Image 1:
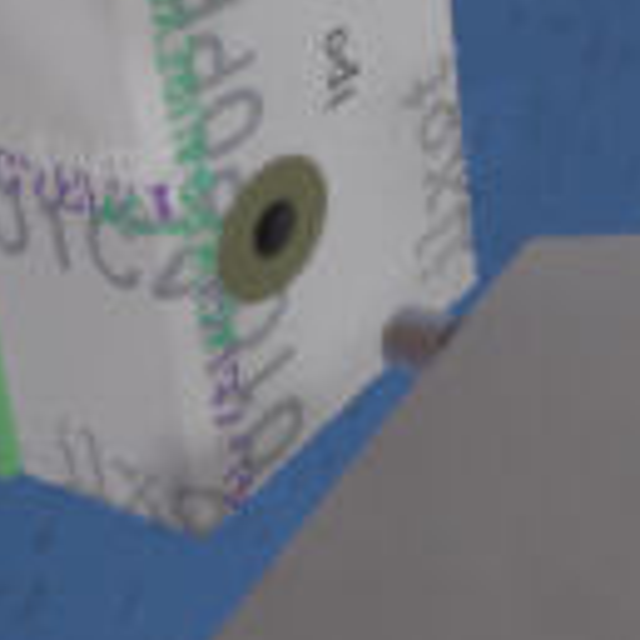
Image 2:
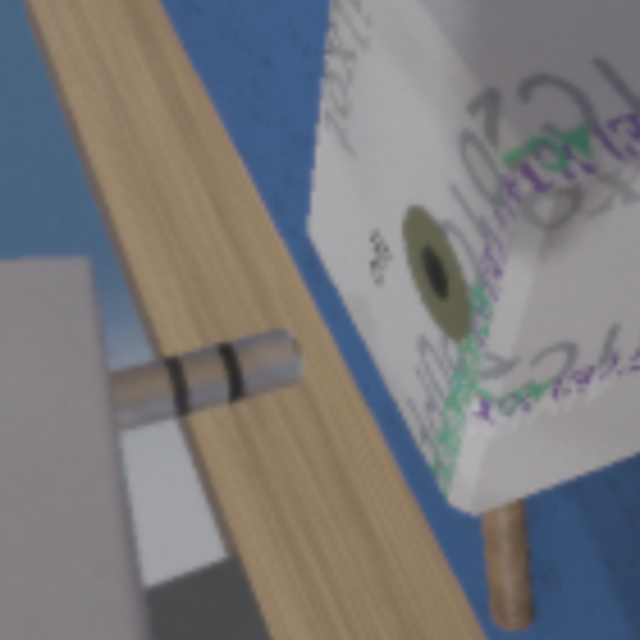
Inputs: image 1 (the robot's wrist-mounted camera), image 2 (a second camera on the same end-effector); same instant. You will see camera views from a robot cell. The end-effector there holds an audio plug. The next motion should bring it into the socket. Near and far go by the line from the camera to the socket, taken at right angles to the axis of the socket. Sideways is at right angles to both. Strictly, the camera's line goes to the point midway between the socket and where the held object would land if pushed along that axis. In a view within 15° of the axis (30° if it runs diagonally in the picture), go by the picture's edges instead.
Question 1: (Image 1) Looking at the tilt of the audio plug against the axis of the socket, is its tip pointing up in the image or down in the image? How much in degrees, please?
0°
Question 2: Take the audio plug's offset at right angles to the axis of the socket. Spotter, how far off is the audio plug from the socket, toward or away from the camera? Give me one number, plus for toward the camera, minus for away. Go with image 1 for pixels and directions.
+1.2 mm
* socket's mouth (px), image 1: (274, 228)
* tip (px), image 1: (393, 332)
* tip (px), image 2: (296, 354)
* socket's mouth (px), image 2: (435, 272)
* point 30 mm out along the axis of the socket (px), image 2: (14, 409)
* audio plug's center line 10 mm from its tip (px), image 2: (146, 393)
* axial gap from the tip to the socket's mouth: 12.2 mm
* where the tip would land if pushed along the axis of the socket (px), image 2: (465, 298)
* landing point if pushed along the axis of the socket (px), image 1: (235, 286)
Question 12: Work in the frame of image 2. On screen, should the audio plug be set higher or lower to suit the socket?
higher
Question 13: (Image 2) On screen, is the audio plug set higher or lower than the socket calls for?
lower
